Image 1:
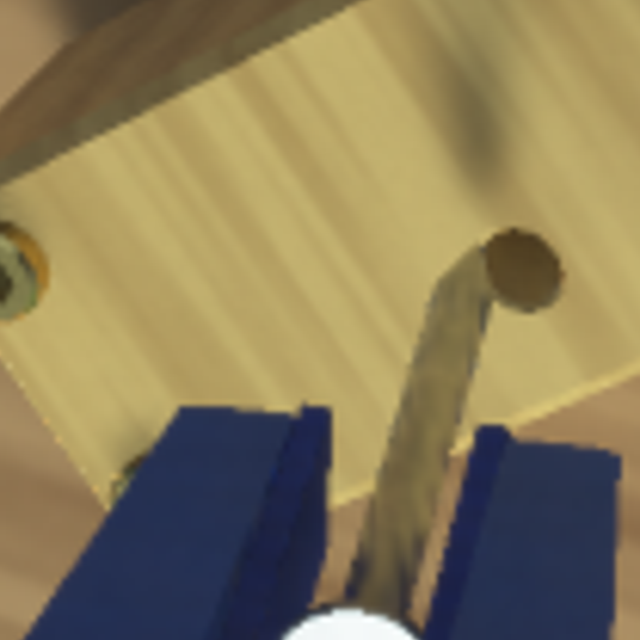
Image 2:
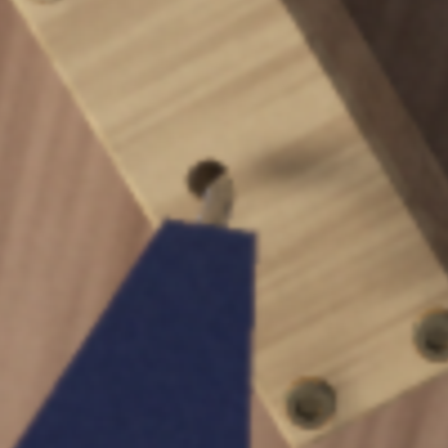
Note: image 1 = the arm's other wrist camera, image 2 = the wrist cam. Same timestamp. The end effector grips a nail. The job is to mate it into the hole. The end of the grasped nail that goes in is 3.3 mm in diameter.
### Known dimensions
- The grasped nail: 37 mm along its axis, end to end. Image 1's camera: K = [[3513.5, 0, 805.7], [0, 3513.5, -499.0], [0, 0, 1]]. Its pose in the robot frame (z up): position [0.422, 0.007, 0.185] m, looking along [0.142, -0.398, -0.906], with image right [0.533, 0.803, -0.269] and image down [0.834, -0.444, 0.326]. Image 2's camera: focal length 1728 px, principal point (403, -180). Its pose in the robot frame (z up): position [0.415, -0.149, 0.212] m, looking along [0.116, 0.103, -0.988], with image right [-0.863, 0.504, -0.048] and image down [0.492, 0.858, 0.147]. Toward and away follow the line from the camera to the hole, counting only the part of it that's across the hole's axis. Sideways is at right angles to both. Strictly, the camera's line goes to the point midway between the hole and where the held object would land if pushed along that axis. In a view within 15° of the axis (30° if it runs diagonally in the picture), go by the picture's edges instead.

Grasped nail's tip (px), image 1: (477, 246)
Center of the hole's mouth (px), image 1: (518, 269)
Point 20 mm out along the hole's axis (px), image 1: (385, 473)
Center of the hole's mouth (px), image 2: (210, 181)
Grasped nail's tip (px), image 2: (227, 172)
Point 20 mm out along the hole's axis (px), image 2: (179, 249)
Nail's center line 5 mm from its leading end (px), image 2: (220, 196)
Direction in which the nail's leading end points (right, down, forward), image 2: [0.07, -0.35, 0.94]
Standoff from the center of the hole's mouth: 2 mm
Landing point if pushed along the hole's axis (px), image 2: (229, 167)
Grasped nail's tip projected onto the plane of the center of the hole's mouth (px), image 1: (487, 231)
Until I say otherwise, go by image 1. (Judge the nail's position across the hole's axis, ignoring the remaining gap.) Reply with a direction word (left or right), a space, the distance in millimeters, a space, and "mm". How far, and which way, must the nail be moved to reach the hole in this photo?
right 3 mm
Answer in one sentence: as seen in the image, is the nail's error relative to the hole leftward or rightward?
Its error is leftward.
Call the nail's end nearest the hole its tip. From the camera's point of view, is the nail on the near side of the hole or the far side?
The near side.
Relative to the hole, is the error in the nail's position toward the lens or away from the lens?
Toward the lens
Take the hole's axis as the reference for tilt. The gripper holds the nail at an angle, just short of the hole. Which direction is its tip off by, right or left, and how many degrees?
Left, 10 degrees
